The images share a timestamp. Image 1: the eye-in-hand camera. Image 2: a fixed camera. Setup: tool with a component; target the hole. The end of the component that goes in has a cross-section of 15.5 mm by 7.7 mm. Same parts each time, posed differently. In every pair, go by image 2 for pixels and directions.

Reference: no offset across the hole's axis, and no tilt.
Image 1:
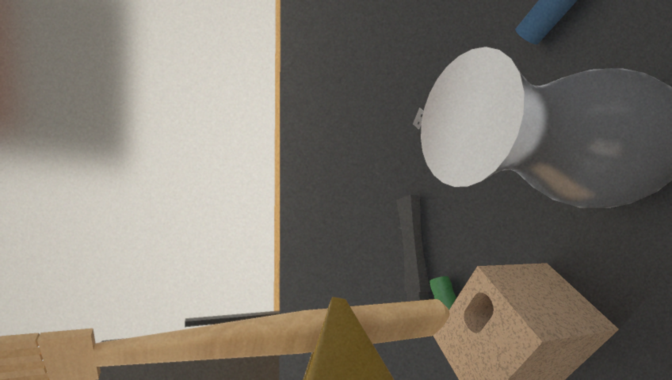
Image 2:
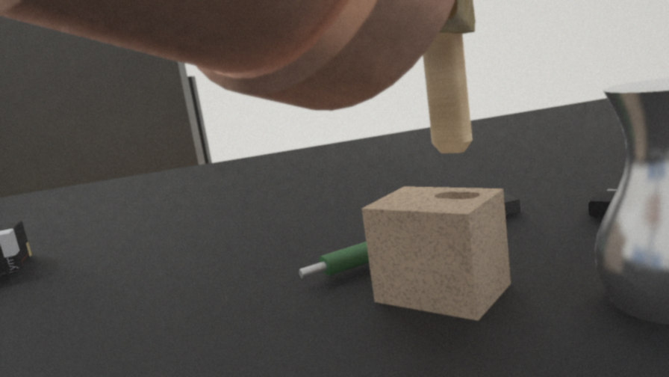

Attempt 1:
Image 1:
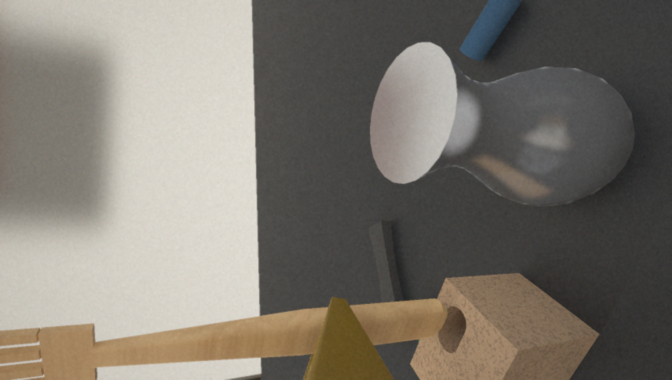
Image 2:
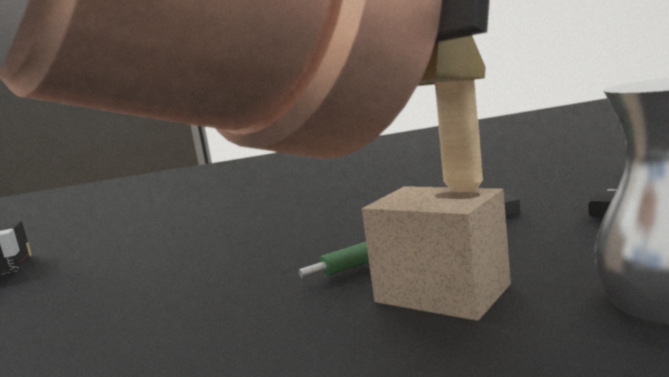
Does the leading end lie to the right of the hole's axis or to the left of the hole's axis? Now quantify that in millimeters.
2.7 mm right
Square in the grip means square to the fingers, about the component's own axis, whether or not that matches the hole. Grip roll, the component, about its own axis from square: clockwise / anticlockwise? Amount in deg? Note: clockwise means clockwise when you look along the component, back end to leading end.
8° anticlockwise
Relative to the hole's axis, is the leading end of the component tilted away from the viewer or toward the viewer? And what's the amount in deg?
1° toward
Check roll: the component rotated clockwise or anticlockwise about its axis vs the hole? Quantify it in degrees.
1° clockwise
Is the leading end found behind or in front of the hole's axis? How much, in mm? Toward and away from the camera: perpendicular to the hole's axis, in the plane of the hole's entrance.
5.3 mm behind

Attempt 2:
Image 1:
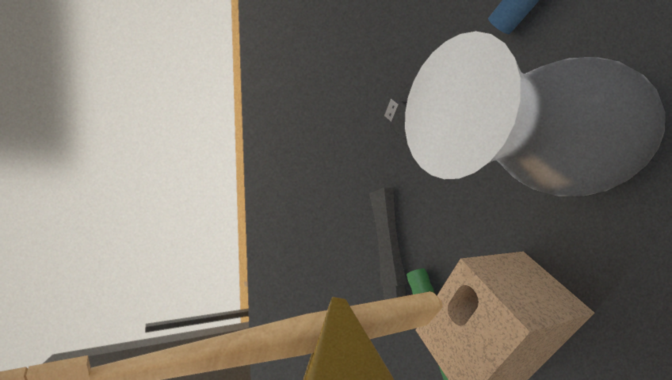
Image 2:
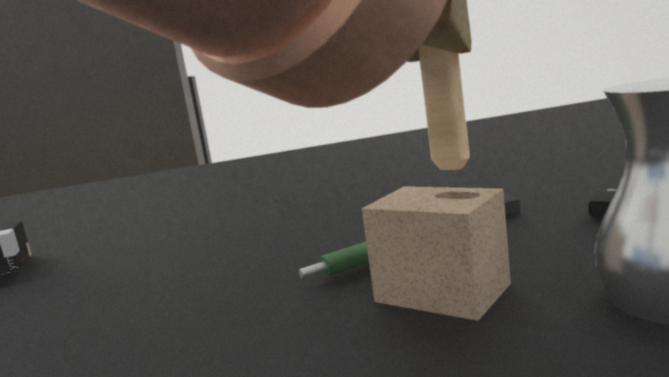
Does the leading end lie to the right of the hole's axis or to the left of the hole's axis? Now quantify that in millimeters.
1.1 mm left
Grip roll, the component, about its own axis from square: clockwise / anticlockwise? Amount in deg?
5° clockwise
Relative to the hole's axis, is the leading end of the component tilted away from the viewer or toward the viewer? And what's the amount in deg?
0°
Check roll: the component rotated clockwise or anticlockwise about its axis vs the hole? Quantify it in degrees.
5° clockwise
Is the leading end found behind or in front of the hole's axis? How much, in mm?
4.1 mm behind

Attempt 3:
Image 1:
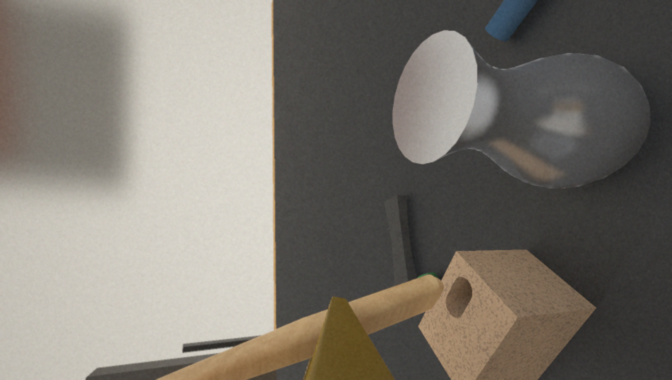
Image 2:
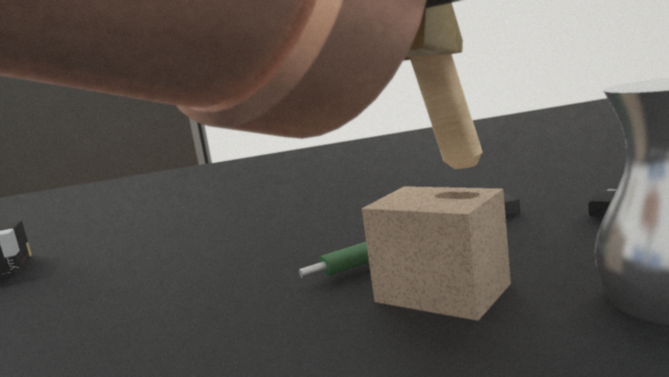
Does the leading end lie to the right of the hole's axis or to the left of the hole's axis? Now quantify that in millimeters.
4.2 mm right
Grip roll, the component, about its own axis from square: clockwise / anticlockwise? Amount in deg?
1° anticlockwise
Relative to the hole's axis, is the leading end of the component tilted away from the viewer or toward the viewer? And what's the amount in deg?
5° away
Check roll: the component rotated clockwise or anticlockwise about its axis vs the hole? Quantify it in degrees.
4° clockwise
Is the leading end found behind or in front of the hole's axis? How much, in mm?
0.7 mm in front

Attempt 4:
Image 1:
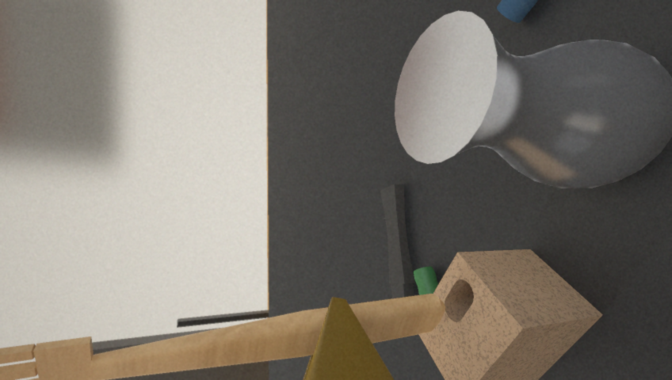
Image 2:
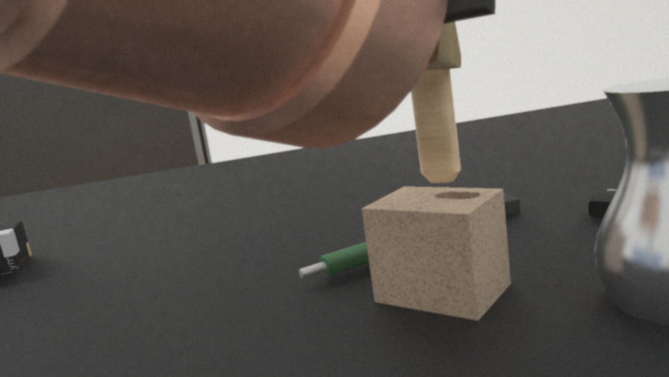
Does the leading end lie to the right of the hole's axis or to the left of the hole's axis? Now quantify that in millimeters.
5.1 mm left
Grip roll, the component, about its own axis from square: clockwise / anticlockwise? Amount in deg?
8° anticlockwise
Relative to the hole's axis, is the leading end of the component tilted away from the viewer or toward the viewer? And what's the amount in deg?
2° away
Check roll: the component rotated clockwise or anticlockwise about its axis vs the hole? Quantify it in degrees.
8° anticlockwise
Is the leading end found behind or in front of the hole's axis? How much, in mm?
3.4 mm behind

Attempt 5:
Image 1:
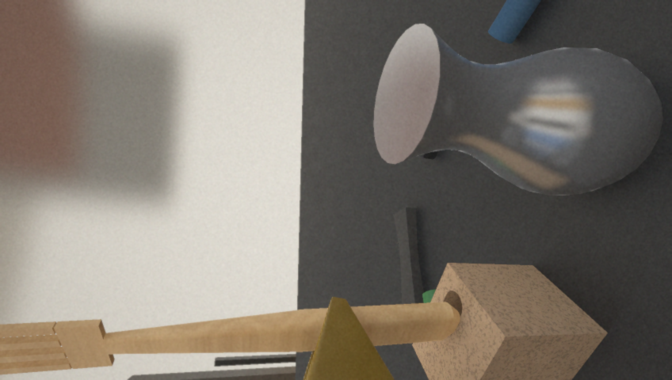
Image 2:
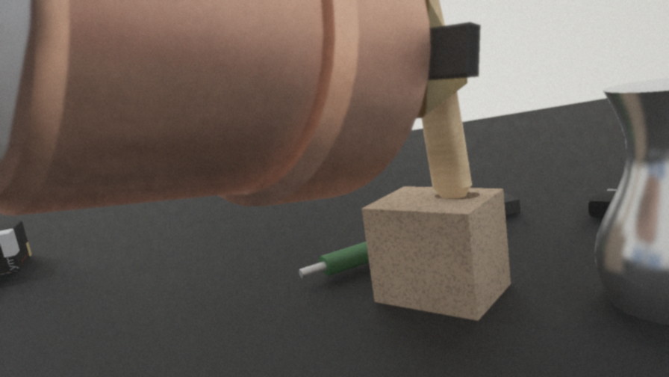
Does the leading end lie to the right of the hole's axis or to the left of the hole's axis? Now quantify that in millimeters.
1.3 mm left
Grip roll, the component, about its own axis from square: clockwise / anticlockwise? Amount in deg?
0°
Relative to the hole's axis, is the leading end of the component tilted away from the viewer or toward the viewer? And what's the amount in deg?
3° toward
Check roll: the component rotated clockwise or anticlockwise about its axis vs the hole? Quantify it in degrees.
6° clockwise
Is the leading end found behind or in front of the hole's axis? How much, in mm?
3.5 mm in front
